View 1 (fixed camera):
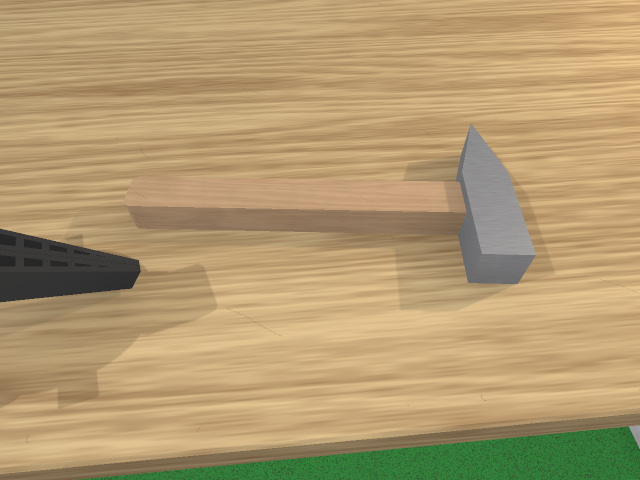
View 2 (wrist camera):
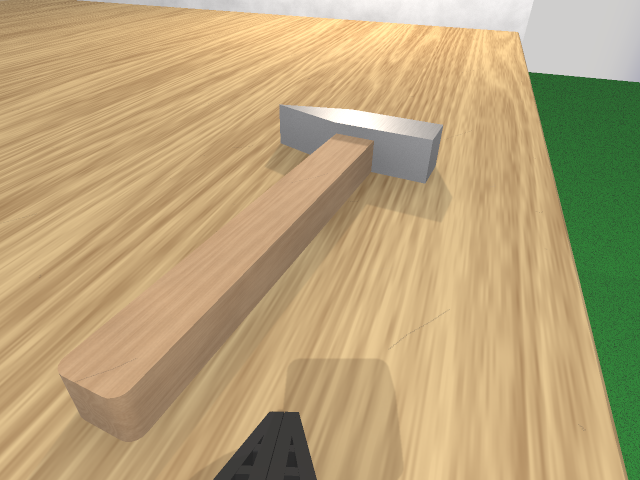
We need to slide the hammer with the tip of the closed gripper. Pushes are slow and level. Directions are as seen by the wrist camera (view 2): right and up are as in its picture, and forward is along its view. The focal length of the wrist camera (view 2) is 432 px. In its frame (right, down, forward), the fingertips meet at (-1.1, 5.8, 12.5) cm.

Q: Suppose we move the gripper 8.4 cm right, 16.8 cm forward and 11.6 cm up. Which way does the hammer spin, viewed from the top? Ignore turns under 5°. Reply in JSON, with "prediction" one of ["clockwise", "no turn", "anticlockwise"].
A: {"prediction": "anticlockwise"}
